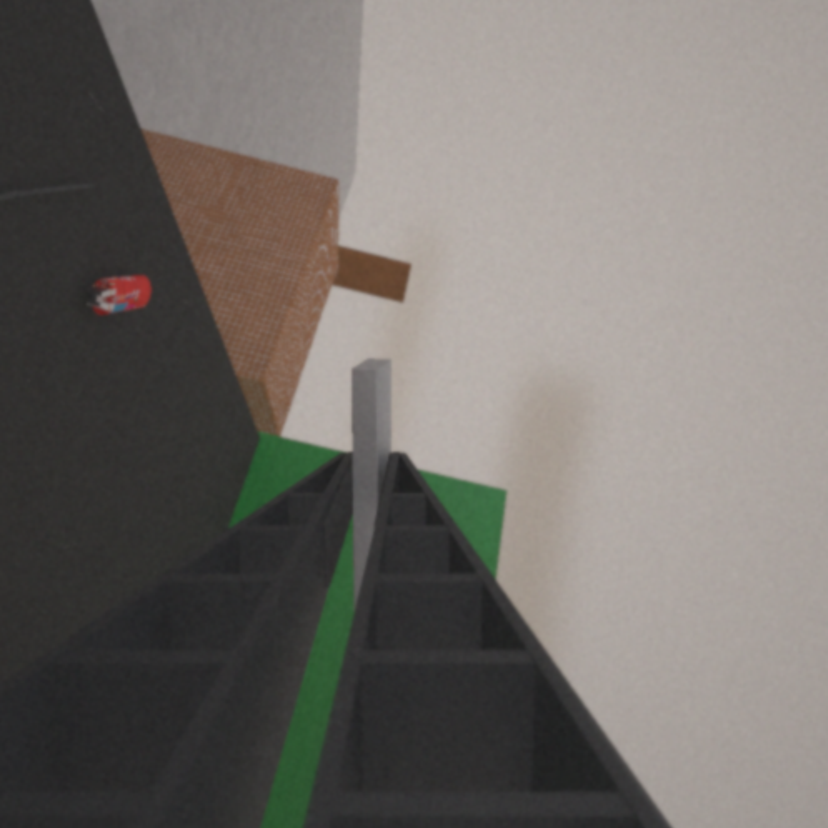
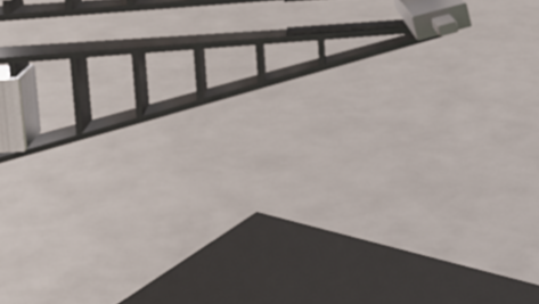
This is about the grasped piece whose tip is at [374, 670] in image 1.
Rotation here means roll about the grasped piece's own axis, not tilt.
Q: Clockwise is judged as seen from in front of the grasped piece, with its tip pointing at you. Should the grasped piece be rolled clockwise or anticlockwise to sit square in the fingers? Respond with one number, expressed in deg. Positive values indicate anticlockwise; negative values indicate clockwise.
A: -11
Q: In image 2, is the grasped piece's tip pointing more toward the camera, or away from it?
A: Toward
